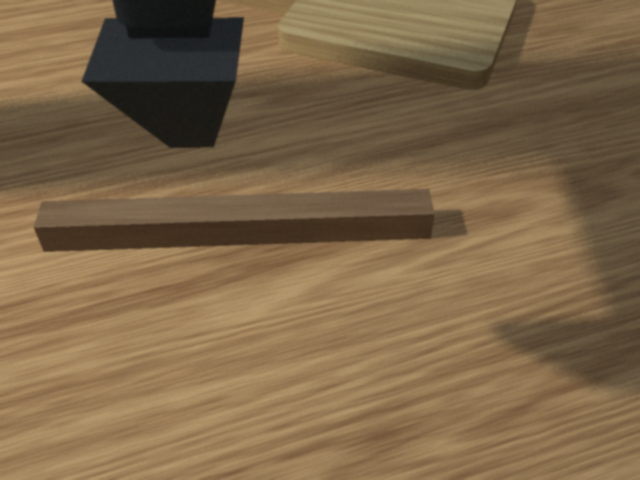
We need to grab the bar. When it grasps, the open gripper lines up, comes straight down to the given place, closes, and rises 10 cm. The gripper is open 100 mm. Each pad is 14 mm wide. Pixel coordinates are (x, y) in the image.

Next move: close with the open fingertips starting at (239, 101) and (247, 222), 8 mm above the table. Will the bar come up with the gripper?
No
